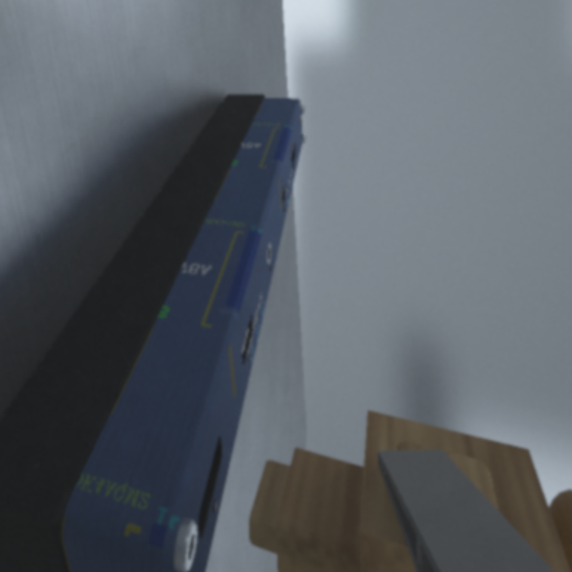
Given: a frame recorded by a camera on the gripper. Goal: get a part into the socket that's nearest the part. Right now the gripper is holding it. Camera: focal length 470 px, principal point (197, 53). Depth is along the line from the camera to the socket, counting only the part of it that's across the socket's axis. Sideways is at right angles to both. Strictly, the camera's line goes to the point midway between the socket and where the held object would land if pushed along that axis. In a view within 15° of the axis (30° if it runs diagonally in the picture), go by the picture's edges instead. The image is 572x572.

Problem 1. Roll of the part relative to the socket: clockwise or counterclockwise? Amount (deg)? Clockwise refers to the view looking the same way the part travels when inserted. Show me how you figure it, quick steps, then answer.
Across its tip, its midline runs from (258, 486) to (259, 510)
Matched to the socket, that would run from (257, 489) to (260, 507)
So it's rolled about 16° clockwise
=> 16° clockwise

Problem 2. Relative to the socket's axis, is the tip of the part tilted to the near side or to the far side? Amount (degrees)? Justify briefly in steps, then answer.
If it were straight, the part would be seen about 81° from end-on
It's seen about 78° from end-on
Its tail end leans 81 - 78 = 3° to the near side, so its tip points to the far side
=> 3° to the far side

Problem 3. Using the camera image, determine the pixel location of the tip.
(259, 498)

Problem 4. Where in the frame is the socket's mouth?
(211, 484)

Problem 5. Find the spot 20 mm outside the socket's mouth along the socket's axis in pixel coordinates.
(311, 513)

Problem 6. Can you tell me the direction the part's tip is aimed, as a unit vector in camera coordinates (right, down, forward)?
[-0.92, 0.03, 0.38]

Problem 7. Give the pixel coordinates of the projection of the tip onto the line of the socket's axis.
(259, 498)

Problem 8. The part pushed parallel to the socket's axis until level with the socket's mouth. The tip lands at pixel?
(211, 484)
